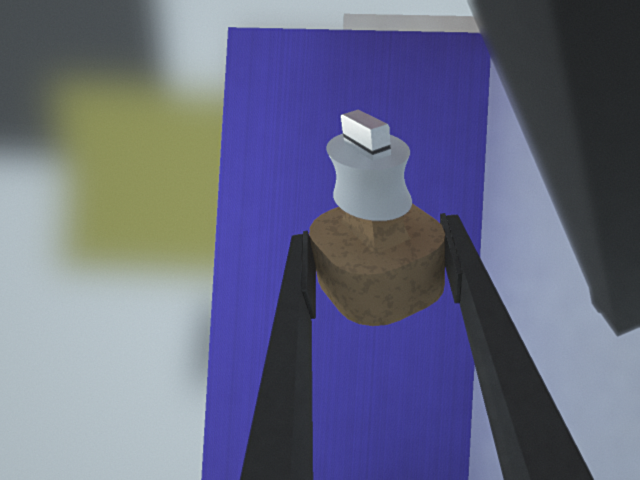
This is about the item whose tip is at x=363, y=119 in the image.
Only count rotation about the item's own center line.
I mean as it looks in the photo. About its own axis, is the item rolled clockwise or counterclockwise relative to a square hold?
counterclockwise

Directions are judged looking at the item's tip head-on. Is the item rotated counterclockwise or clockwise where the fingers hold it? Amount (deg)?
counterclockwise, 27°

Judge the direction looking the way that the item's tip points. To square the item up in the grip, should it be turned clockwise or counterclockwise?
counterclockwise
